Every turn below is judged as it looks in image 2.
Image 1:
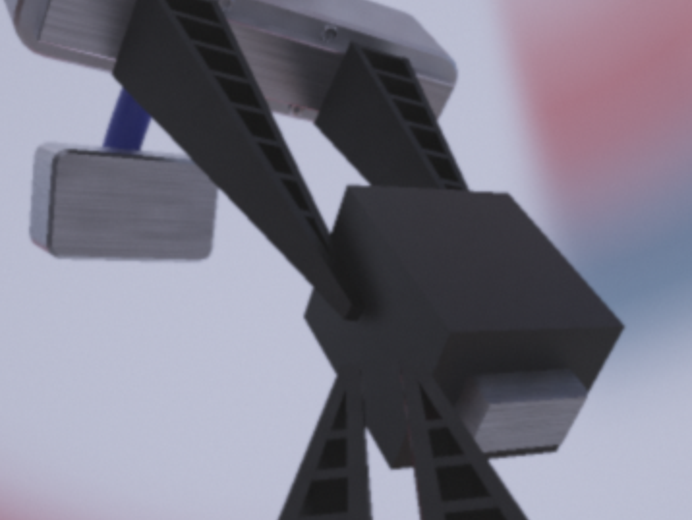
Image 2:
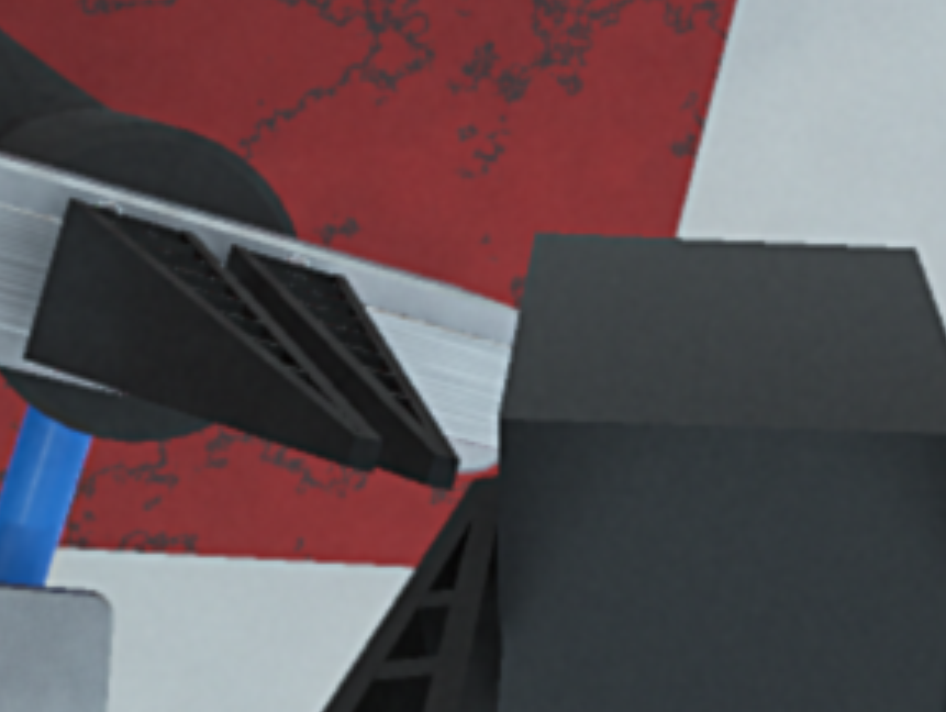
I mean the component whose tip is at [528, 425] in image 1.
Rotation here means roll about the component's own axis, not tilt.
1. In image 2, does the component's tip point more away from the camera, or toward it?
away
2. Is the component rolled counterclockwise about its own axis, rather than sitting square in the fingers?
no
